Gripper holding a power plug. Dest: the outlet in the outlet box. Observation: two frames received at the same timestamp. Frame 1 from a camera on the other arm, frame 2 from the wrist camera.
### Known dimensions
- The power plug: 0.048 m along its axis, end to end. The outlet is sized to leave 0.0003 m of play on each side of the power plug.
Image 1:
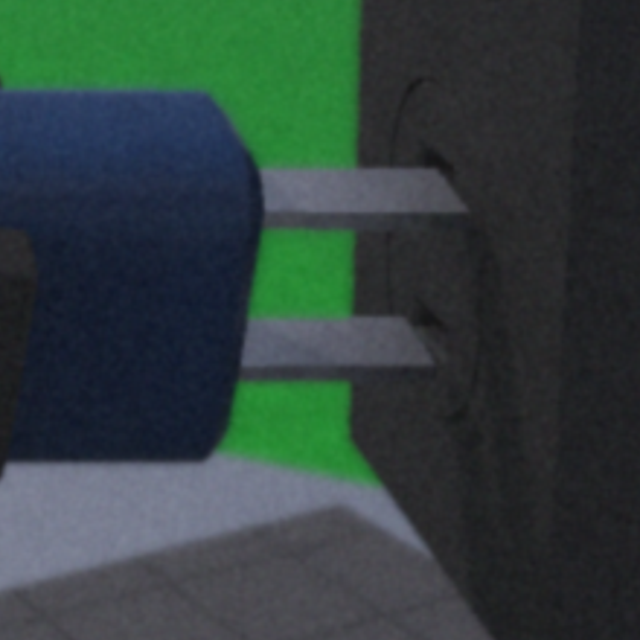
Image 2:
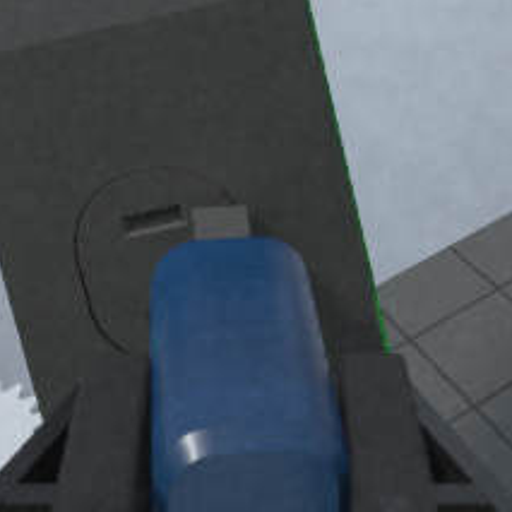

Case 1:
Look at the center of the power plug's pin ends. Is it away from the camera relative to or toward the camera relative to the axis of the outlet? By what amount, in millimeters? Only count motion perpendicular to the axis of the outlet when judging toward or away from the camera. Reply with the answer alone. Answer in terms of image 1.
6.6 mm toward
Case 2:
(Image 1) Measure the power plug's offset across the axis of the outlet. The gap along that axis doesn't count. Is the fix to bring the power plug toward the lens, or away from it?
Away from the lens, 6.6 mm.
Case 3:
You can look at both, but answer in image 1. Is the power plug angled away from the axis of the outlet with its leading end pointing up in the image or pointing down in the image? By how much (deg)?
2° down
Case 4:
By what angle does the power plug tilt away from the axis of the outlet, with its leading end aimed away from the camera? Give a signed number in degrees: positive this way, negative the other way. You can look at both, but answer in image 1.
5
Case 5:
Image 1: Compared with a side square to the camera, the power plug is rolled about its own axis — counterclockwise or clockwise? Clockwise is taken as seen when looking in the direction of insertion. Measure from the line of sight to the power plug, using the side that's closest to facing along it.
Clockwise
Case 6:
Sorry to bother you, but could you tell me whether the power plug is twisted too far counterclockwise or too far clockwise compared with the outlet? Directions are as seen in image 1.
Clockwise
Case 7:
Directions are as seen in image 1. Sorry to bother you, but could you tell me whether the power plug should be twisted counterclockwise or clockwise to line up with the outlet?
Counterclockwise
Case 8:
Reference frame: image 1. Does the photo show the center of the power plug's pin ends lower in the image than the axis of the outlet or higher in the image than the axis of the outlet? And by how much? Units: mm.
1.9 mm lower
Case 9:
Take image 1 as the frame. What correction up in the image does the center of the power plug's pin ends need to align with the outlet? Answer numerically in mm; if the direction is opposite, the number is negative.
1.9
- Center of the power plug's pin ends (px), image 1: (438, 275)
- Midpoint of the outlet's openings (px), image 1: (432, 250)
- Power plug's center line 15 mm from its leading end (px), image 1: (234, 275)
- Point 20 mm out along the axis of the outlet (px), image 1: (168, 260)
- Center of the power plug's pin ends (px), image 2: (219, 261)
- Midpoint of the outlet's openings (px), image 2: (165, 266)
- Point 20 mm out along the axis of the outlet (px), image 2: (159, 385)
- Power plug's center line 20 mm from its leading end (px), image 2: (231, 368)
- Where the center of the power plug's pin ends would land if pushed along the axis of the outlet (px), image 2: (219, 251)
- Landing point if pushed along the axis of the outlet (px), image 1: (464, 274)
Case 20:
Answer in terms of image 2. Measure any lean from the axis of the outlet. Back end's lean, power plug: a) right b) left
a
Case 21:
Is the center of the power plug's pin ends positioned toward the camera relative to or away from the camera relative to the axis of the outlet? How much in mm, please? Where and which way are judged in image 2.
2.0 mm toward
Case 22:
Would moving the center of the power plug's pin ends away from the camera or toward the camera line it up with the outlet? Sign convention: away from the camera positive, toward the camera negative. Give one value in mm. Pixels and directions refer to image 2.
2.0
